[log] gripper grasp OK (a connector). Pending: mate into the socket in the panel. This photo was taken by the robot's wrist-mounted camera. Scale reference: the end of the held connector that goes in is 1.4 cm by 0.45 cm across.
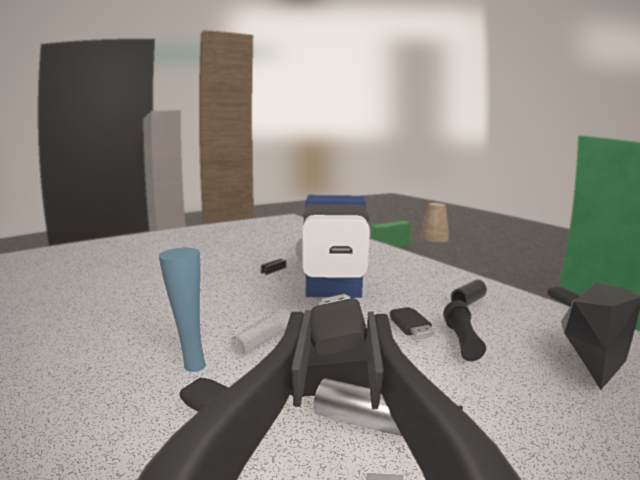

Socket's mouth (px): [341, 249]
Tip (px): [334, 300]
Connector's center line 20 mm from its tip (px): [337, 321]
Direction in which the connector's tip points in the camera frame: [-0.02, -0.25, 0.97]
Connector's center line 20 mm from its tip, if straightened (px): [334, 321]
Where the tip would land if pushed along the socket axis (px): [334, 254]

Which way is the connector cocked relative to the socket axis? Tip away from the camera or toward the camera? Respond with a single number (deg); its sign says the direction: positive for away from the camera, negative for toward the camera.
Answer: 0

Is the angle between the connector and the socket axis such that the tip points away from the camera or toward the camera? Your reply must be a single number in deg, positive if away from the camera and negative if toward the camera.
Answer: 0

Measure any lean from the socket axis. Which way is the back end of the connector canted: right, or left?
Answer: It's canted right.

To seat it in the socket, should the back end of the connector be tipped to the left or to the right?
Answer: left

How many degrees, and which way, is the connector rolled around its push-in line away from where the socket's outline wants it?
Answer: 13° counterclockwise.

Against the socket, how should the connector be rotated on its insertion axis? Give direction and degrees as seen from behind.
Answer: Clockwise 13°

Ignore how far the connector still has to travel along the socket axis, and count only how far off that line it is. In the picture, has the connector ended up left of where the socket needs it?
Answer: Yes

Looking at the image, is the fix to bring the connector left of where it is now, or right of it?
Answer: The fix is to bring it right.

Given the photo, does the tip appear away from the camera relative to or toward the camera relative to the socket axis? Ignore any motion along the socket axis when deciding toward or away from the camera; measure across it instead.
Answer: Away

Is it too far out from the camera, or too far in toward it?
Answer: Too far out from the camera, 3 mm.
